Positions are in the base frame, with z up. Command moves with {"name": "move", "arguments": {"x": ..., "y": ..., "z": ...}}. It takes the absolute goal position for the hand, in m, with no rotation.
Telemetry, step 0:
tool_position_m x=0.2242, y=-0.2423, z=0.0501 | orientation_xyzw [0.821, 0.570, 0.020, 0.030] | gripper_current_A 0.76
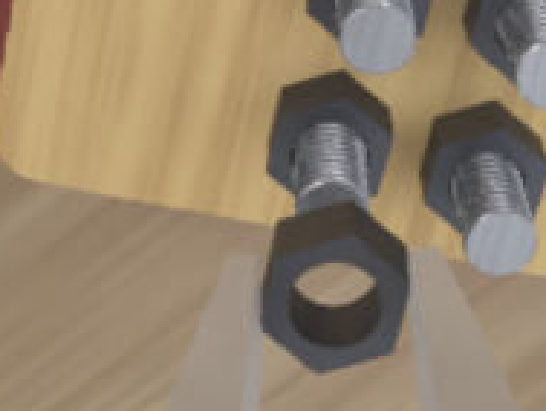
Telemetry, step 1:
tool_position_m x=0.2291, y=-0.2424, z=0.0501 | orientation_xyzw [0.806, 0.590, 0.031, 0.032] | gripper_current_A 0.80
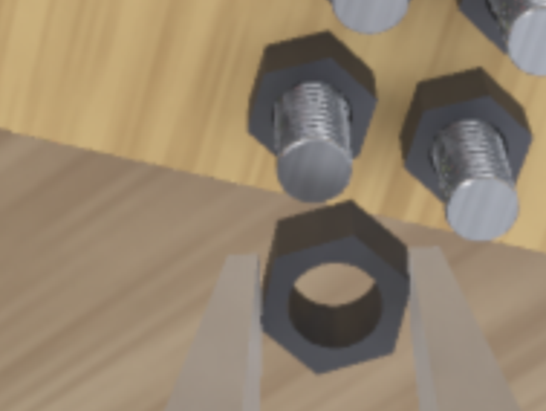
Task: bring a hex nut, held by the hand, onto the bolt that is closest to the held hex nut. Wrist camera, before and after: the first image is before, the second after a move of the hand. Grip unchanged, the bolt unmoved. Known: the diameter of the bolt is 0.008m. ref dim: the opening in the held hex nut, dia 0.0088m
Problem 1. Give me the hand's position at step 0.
x=0.2242, y=-0.2423, z=0.0501
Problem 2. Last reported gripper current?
0.80 A
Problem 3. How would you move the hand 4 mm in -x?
{"name": "move", "arguments": {"x": 0.2251, "y": -0.2424, "z": 0.0501}}
